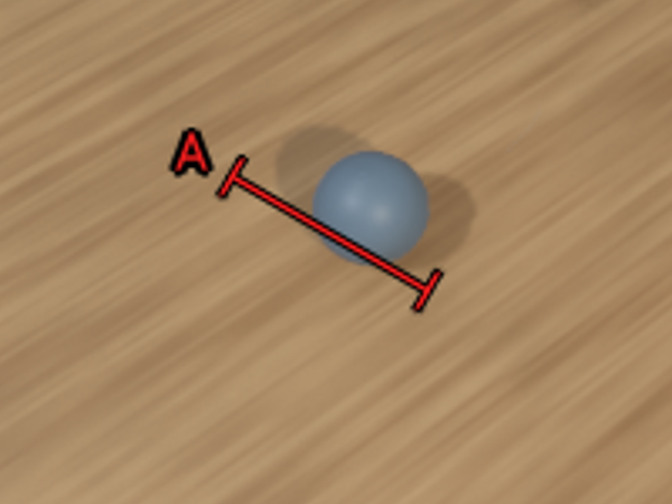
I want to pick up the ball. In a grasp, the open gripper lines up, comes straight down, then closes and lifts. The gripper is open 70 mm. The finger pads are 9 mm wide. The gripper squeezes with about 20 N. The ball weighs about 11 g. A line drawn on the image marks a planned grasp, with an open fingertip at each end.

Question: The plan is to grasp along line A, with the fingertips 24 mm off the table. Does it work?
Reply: No.
